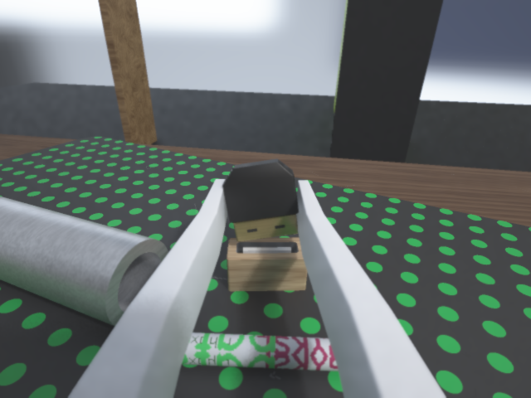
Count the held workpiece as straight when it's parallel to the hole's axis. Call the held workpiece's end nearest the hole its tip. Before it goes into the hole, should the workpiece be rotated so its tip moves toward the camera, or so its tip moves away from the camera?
It should be rotated so its tip moves away from the camera.

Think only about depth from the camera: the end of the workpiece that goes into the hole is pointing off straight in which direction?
Toward the camera

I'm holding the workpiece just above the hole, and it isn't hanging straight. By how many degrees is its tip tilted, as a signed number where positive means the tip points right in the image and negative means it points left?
9.8°
